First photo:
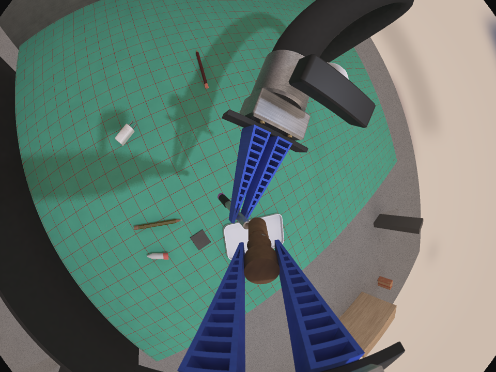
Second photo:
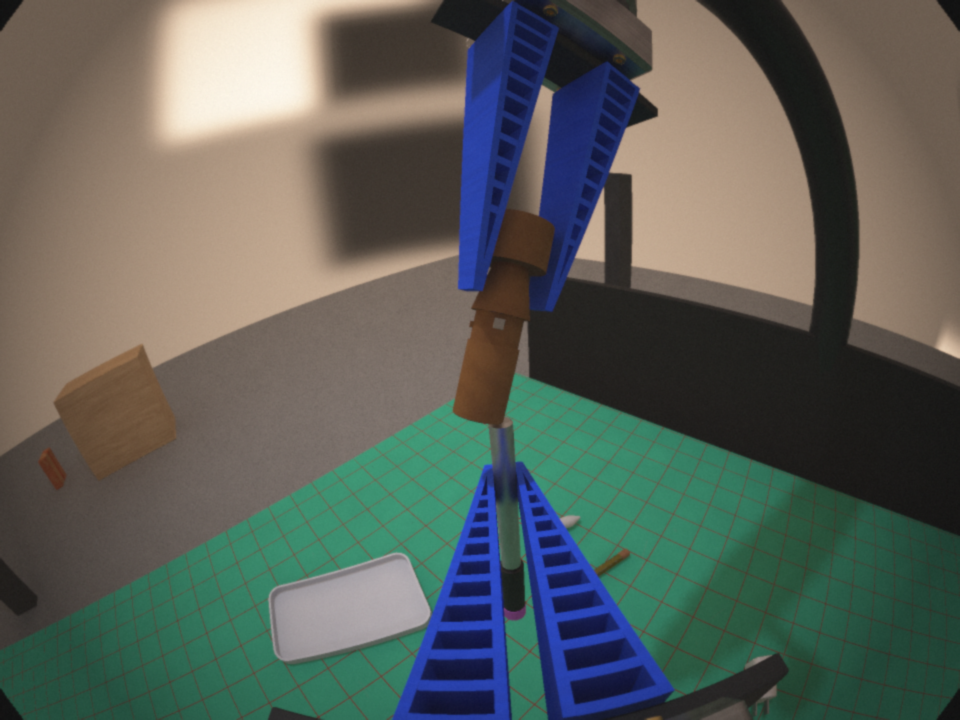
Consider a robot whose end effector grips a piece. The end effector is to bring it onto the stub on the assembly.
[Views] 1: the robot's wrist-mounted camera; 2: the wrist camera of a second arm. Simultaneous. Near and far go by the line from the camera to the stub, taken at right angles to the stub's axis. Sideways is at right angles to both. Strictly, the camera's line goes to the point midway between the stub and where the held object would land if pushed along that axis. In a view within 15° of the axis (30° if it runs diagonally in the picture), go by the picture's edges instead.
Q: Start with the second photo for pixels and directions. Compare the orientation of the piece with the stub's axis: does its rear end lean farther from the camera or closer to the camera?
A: farther

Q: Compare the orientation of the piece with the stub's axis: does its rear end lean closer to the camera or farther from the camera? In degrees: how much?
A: farther, 11°

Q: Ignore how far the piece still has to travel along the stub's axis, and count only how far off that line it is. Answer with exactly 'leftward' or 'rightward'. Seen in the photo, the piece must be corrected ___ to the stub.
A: rightward

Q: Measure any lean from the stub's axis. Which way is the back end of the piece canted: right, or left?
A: It's canted right.

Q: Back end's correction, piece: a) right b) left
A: b

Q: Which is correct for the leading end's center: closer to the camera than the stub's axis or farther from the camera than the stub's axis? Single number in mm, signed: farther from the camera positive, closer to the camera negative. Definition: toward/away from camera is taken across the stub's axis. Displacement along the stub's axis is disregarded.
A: -3.6

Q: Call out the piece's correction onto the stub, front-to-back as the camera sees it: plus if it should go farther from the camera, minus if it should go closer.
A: +3.6 mm
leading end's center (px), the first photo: (257,225)
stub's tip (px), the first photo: (247,225)
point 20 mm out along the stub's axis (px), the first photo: (255,234)
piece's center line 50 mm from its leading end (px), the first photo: (260,257)
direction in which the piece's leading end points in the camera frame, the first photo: [0.00, -0.28, 0.96]
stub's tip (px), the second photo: (500,420)
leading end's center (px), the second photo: (477,416)
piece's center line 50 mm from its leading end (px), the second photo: (510,267)
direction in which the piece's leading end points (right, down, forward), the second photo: [-0.21, 0.97, 0.07]
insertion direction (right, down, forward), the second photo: [0.09, 0.96, 0.26]
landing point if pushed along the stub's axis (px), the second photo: (478,426)
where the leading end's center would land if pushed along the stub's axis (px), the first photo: (255,223)

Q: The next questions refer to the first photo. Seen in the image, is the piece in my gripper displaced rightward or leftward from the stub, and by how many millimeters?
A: Rightward, 6.8 mm

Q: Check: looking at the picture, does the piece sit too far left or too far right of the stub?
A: Too far right
